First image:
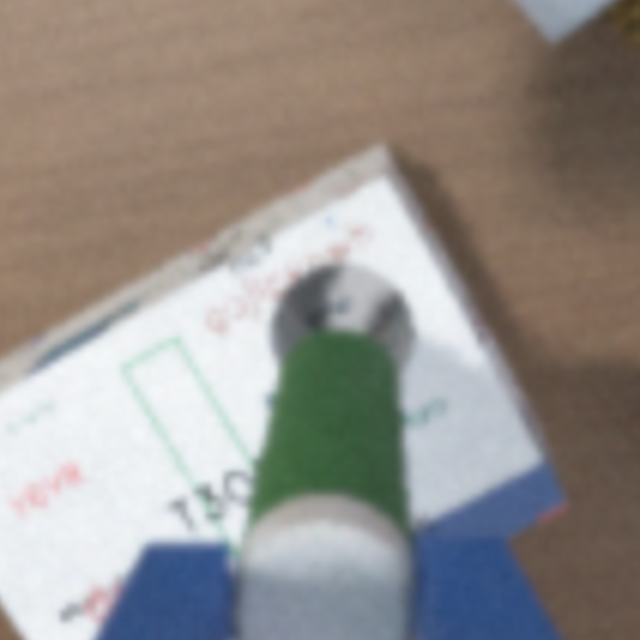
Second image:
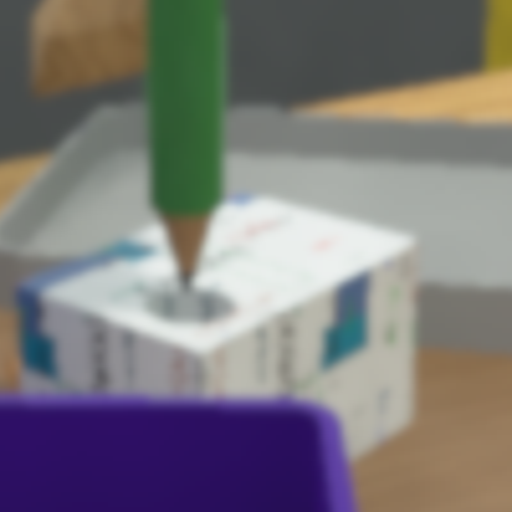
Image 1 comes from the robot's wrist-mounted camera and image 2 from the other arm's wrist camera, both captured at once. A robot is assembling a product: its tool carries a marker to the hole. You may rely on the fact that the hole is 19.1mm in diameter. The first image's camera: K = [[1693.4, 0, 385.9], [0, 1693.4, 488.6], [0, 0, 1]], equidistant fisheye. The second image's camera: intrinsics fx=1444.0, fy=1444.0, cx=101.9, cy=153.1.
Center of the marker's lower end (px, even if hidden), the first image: (341, 355)
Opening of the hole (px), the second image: (190, 305)
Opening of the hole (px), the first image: (342, 334)
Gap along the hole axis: 3 mm
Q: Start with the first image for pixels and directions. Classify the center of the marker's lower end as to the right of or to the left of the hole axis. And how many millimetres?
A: 0 mm
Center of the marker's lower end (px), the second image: (187, 289)
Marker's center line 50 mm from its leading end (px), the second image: (184, 46)
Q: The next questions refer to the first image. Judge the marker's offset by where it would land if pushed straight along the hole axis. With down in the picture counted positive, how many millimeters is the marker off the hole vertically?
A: 2 mm
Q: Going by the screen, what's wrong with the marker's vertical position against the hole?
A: It's low
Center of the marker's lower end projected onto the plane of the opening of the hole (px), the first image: (341, 351)
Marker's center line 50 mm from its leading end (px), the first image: (333, 465)
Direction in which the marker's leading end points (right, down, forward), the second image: [0.03, 0.95, 0.30]
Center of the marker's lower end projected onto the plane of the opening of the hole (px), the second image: (187, 301)
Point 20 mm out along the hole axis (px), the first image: (339, 369)
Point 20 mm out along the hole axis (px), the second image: (189, 211)
